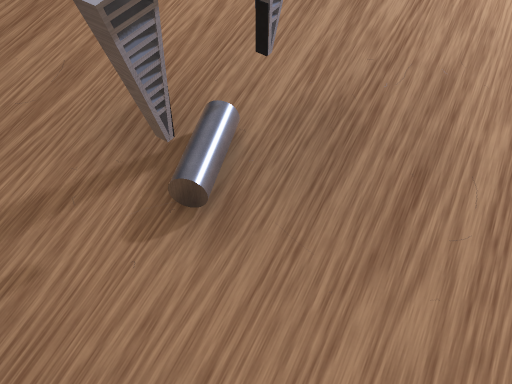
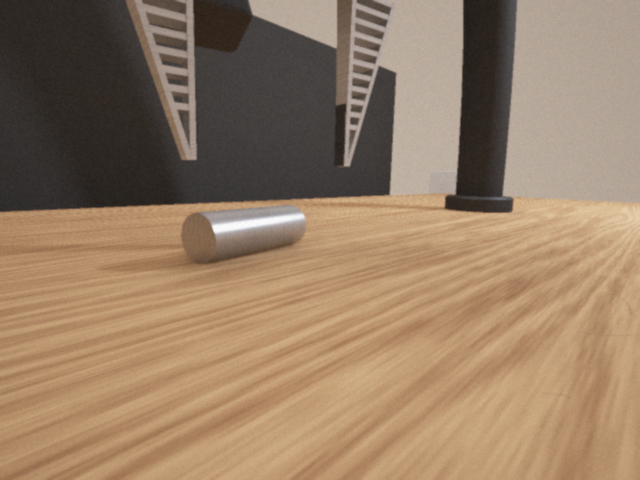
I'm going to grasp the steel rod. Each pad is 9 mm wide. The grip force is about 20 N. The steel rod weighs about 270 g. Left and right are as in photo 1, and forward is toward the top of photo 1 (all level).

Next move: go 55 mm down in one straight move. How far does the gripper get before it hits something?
About 28 mm
